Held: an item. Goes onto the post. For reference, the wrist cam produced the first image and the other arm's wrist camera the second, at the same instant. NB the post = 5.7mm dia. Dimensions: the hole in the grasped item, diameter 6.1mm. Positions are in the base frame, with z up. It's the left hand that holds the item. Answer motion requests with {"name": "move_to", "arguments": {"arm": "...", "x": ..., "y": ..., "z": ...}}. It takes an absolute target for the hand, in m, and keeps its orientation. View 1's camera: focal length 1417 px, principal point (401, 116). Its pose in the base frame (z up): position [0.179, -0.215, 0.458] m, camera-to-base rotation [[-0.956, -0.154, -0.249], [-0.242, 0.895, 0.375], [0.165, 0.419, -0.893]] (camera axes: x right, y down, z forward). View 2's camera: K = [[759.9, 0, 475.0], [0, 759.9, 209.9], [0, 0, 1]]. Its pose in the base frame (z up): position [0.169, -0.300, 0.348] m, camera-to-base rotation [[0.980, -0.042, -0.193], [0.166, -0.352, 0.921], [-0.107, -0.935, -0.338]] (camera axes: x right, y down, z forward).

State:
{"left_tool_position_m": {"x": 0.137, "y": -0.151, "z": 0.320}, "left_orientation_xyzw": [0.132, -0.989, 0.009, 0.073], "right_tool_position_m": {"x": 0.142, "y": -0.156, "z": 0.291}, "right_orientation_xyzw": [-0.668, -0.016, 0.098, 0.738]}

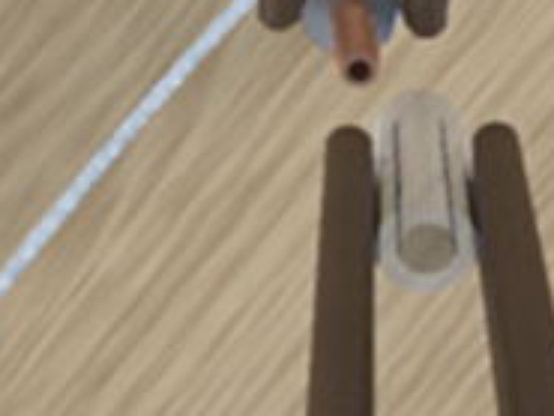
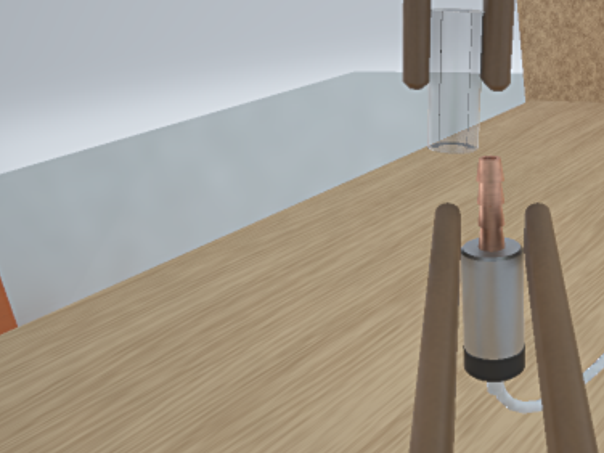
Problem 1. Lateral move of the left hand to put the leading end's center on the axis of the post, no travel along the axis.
{"name": "move_to", "arguments": {"arm": "left", "x": 0.146, "y": -0.157, "z": 0.320}}
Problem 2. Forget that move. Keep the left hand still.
{"name": "move_to", "arguments": {"arm": "left", "x": 0.137, "y": -0.151, "z": 0.320}}
